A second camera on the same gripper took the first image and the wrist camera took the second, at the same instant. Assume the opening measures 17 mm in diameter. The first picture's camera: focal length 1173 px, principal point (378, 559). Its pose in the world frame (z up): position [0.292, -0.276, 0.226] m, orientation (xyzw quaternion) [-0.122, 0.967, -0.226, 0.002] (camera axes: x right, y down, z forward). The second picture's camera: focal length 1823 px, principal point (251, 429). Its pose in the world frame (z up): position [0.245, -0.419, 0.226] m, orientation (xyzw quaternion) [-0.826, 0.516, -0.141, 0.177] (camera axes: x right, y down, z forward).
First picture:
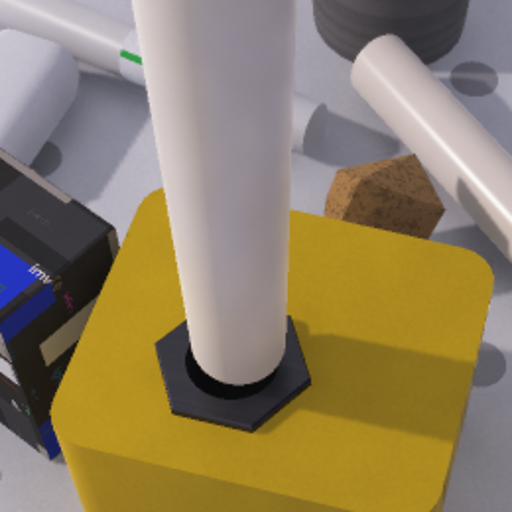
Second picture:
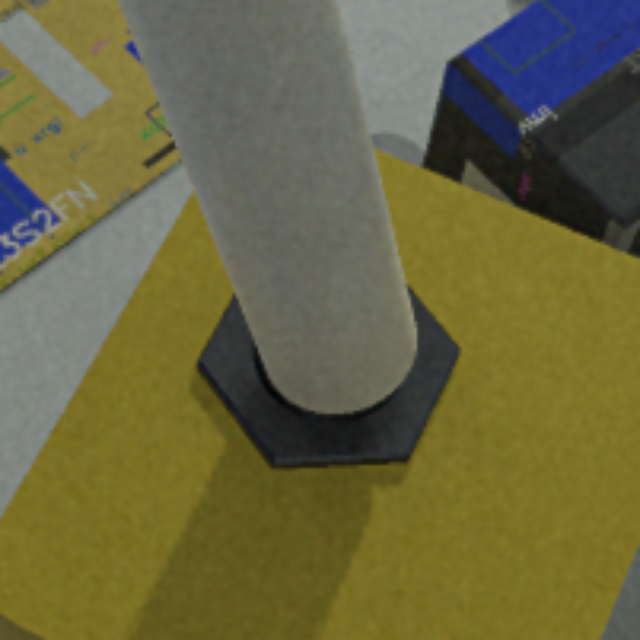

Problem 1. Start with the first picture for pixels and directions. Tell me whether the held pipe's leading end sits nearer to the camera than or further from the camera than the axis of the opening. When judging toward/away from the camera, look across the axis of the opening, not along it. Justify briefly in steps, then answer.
The first picture: leading end at (238, 340), opening at (232, 360)
The second picture: leading end at (339, 343), opening at (329, 353)
Let g be the gap along the axis, d the offset away from the first picture's camera, and s the offset to the right in the first picture
s ≈ 1.4 mm
In the first picture it looks 3.4 mm out along the axis: 0.58 g + 0.81 d = 3.4
In the second picture it looks 0.8 mm across the axis (right is positive): 0.99 d + 0.11 s = 0.8
Solving: g = 5.0 mm, d = 0.7 mm
So: Further
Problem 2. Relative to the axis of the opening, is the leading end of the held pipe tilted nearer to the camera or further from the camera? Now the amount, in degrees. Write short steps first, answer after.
Leading end at (238, 340)
50 mm back along its center line: (228, 197)
If it were straight, that would be at (218, 122)
The difference has a component of 66.9 px nearer to the camera
At about 5.46 px/mm, that's 66.9 / 5.46 = 12.3 mm
Its back end leans asin(12.3 / 50) = 14° that way, so its leading end points further from the camera
So: 14° further
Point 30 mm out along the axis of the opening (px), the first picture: (221, 248)
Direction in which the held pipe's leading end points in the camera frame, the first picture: [-0.09, 0.21, 0.97]
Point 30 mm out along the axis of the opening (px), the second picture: (357, 204)
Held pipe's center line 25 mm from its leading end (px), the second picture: (299, 218)
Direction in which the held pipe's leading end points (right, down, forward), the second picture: [0.20, 0.44, 0.88]
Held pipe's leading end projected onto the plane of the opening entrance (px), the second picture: (335, 365)
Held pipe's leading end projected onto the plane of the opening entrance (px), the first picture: (239, 356)
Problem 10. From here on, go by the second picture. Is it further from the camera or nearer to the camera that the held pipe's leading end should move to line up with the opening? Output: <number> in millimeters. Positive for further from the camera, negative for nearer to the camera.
1.3
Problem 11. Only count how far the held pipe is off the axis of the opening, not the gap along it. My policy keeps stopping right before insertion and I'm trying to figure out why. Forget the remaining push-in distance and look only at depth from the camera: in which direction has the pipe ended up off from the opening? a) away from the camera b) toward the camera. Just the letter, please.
b
